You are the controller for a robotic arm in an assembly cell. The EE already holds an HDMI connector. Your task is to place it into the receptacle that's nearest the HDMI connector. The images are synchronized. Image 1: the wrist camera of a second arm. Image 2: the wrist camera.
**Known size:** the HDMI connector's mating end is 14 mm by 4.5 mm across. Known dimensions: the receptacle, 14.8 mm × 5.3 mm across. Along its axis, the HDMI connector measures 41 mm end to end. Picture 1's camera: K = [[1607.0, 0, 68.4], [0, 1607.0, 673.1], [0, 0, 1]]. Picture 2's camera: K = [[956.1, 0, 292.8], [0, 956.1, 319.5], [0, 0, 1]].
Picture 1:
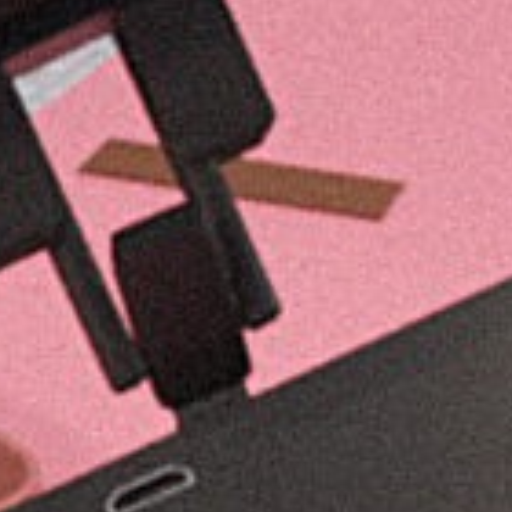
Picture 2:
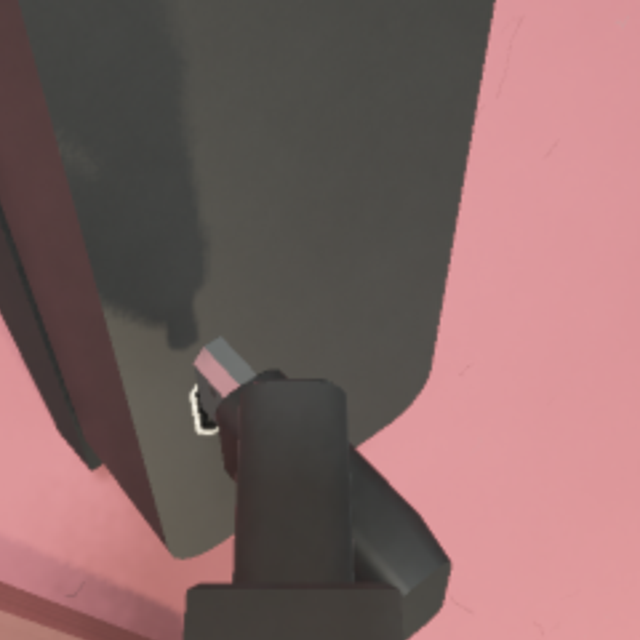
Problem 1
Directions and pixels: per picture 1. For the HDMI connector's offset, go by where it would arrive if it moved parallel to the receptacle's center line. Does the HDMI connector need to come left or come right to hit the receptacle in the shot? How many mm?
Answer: Left, 15.4 mm
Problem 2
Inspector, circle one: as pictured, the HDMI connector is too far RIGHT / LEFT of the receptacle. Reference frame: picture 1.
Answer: Right
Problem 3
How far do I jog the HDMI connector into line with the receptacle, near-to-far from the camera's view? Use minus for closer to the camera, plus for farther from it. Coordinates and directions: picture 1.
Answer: -4.5 mm
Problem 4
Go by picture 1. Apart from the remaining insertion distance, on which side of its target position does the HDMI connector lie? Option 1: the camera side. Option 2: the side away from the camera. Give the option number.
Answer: 2
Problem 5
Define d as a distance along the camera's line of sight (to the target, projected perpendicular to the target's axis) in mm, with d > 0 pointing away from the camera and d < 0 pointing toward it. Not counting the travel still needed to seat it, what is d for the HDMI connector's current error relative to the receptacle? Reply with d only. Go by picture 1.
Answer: 4.5
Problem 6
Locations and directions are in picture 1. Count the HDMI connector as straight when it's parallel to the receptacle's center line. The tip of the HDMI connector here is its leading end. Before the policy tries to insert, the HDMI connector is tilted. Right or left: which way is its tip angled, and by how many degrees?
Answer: Left, 2 degrees
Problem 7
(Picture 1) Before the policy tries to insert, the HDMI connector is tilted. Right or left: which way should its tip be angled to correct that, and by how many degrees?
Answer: Right, 2 degrees
